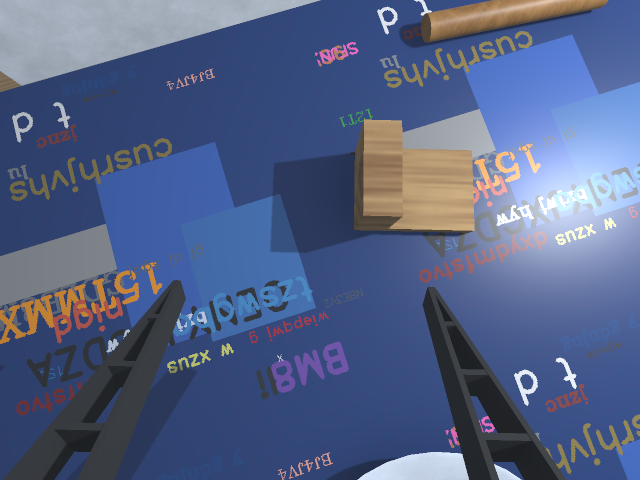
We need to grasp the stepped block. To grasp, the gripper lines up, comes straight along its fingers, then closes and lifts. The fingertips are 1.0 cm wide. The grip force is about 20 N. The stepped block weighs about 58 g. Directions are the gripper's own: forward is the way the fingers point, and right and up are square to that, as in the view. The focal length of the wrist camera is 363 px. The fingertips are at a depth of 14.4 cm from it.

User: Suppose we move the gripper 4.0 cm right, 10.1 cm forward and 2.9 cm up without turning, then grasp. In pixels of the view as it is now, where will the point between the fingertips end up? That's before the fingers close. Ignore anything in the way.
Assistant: (382, 130)

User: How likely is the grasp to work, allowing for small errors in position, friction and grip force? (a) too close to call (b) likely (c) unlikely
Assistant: a

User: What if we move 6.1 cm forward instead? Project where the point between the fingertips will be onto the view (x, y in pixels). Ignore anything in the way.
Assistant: (309, 209)

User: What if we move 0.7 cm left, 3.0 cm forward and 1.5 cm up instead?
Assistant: (292, 218)
